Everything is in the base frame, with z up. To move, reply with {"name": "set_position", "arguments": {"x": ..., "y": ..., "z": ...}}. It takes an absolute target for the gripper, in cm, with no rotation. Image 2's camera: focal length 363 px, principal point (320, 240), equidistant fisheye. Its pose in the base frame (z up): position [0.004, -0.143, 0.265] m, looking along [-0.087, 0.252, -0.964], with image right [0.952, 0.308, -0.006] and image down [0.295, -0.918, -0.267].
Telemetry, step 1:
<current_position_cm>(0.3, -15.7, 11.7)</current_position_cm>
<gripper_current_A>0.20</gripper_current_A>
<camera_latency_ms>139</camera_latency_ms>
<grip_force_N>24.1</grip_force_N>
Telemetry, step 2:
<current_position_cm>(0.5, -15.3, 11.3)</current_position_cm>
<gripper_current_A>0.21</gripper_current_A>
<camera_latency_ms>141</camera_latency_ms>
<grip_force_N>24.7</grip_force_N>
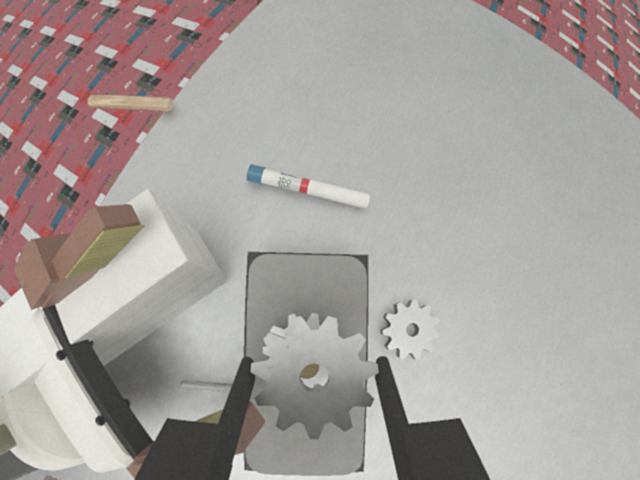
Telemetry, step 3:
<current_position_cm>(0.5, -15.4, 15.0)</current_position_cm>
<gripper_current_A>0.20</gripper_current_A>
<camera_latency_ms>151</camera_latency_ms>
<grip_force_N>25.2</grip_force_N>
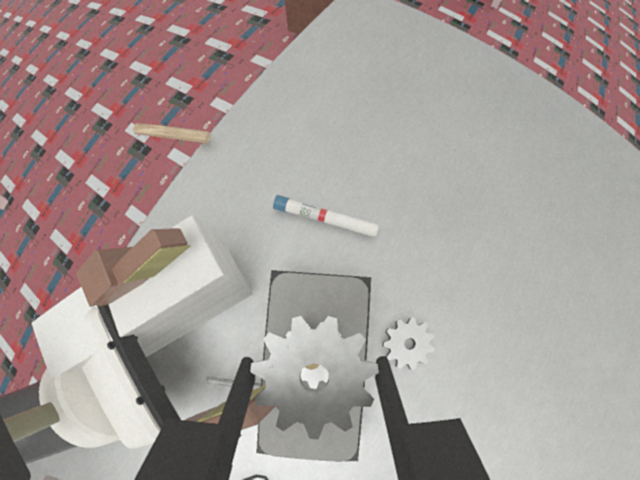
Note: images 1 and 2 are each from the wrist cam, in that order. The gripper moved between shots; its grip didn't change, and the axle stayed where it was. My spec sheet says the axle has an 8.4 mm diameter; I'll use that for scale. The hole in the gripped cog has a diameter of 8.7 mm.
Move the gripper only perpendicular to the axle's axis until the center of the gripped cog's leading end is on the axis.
{"name": "set_position", "arguments": {"x": 0.2, "y": -15.3, "z": 15.0}}
